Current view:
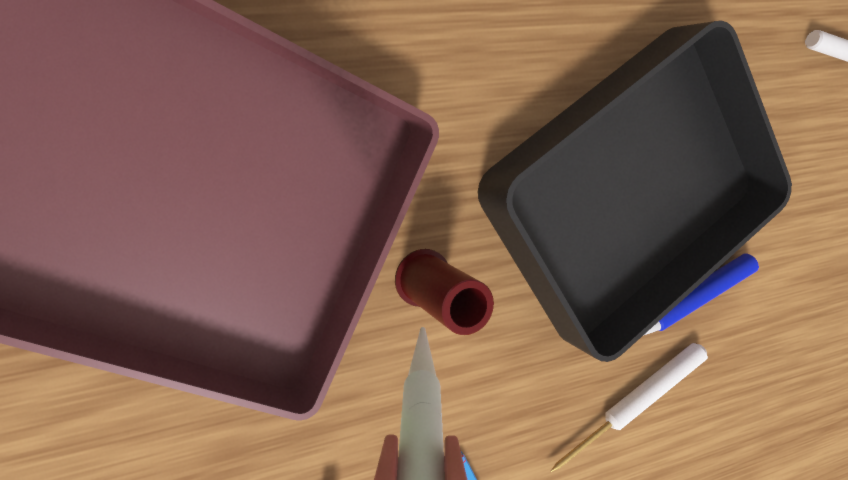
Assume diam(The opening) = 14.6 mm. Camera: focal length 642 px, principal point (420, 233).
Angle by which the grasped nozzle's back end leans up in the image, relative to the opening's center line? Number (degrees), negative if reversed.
0
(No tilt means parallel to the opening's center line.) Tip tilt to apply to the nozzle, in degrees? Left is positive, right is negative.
+22°
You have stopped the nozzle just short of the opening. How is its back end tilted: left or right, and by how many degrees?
Left, 22°
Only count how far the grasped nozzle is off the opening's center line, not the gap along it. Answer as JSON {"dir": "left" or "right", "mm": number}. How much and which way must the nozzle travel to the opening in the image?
{"dir": "right", "mm": 23.3}
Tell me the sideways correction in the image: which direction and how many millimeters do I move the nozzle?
Right, 23.3 mm
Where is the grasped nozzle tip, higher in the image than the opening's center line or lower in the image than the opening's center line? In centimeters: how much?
0.00 cm
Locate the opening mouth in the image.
(468, 307)
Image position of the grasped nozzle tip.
(422, 329)
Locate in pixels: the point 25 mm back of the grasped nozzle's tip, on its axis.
(422, 360)
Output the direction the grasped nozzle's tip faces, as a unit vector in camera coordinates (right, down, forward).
[0.01, -0.20, 0.98]
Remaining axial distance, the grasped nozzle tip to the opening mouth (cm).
1.43 cm
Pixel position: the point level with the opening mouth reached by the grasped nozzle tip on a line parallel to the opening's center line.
(406, 315)
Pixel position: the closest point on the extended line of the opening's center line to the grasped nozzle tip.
(487, 320)
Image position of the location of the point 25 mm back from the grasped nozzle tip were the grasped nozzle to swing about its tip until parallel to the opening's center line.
(456, 357)
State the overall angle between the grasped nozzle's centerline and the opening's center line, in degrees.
22
